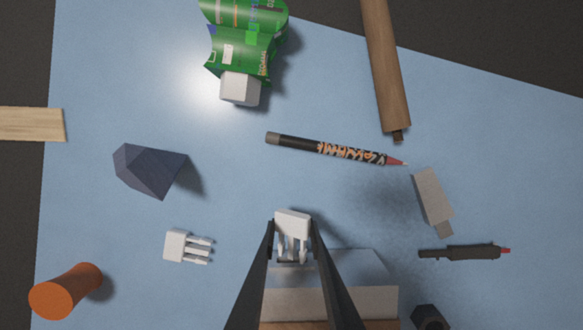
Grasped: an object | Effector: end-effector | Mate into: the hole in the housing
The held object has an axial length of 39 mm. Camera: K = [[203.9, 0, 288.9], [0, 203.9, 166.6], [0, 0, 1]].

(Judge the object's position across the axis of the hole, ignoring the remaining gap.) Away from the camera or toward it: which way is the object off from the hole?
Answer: toward

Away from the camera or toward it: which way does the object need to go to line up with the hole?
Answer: away

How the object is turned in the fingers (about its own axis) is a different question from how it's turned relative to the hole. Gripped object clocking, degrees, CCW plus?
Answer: -28°

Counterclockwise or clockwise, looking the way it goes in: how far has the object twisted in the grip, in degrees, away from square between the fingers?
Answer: clockwise, 28 degrees

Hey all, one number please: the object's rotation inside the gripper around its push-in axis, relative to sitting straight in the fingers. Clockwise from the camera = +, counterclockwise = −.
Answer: 28°

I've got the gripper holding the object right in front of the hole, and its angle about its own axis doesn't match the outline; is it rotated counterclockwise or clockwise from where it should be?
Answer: It's rotated 28° clockwise from where it should be.

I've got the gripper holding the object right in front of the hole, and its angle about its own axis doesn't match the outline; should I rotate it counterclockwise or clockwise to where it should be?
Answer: Rotate it 28° counterclockwise.

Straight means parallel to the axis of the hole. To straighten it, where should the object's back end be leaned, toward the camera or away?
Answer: It should be leaned away from the camera.
